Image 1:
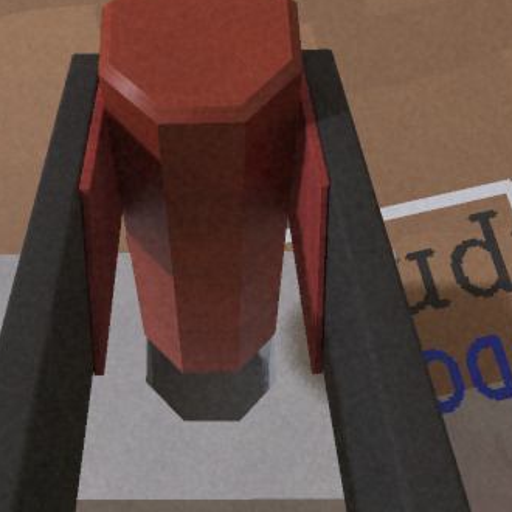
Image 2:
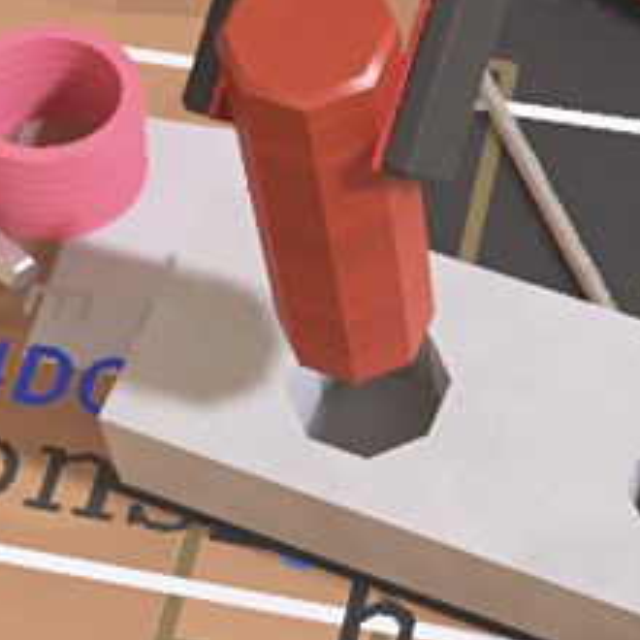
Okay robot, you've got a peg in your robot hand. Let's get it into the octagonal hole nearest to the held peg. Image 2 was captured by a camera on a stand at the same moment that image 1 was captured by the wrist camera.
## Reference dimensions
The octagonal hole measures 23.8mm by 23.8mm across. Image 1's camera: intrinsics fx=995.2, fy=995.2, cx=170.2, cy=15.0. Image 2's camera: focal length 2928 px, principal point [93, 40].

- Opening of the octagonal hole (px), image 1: [210, 354]
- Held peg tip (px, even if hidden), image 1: [209, 310]
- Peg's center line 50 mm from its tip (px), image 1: [204, 161]
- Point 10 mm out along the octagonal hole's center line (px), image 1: [210, 335]
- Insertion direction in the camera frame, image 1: [0.04, 0.61, 0.79]
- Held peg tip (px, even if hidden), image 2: [356, 317]
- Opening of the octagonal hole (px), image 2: [367, 382]
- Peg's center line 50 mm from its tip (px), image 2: [326, 142]
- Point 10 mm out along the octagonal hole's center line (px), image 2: [362, 352]
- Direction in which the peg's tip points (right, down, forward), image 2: [0.15, 0.54, 0.83]
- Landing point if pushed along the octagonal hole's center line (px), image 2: [368, 383]
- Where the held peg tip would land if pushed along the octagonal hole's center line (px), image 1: [209, 354]
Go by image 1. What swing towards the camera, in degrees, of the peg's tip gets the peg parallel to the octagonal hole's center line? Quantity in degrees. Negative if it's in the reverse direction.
0
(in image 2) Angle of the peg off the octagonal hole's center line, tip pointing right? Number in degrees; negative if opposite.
0
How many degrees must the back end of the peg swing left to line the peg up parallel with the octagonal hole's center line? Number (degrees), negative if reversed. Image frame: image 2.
0
